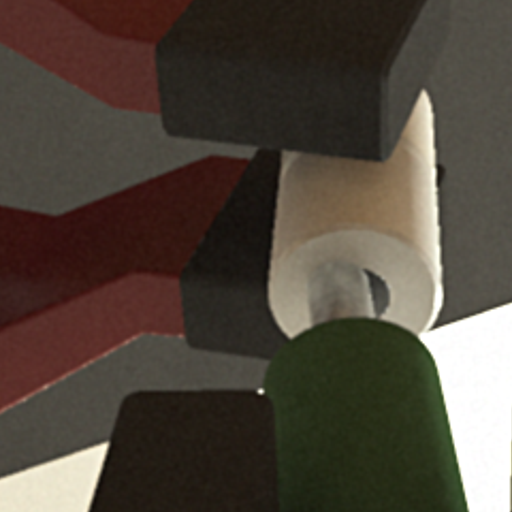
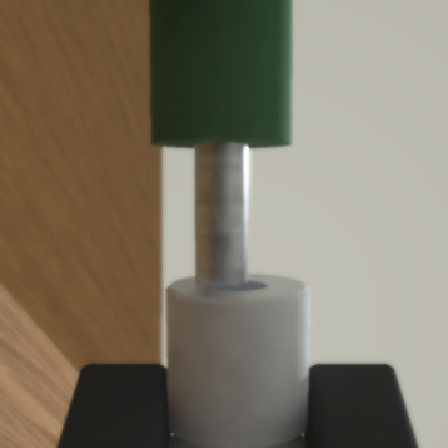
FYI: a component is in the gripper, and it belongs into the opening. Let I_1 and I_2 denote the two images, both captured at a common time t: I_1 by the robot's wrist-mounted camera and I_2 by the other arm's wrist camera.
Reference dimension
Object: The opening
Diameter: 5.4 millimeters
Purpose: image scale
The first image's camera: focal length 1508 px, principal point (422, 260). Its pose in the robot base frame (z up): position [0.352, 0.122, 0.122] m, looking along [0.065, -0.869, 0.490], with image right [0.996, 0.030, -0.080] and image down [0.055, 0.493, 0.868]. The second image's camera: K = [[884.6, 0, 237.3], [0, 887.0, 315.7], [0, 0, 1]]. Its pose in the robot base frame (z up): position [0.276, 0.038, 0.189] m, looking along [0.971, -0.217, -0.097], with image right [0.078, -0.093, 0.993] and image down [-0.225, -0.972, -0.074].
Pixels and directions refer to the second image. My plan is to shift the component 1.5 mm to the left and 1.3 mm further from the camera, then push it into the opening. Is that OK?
Not yet. That move goes the wrong way. Tilt the component's tail end 6° nearer to the camera, pivoting on its tip. Shift the component 1.5 mm to the right and 1.3 mm further from the camera. Then push it straight in.
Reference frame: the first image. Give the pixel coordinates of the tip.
(337, 285)
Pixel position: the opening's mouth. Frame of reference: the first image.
(355, 297)
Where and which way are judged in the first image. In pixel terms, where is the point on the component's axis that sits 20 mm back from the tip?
(362, 464)
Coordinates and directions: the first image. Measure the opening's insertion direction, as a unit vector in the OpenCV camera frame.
[-0.02, -0.57, 0.82]
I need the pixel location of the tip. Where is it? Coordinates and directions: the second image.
(221, 283)
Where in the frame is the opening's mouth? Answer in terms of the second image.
(237, 285)
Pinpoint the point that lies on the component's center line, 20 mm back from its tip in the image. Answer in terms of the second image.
(220, 54)
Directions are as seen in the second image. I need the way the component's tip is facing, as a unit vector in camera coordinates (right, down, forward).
[0.00, 0.99, 0.12]
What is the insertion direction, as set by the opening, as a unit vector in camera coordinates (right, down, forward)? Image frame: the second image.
[0.00, 0.97, 0.23]
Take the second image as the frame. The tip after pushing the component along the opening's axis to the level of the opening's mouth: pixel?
(221, 287)
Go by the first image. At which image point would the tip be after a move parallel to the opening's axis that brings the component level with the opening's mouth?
(337, 282)
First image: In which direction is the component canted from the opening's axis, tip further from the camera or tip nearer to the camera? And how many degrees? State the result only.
0°
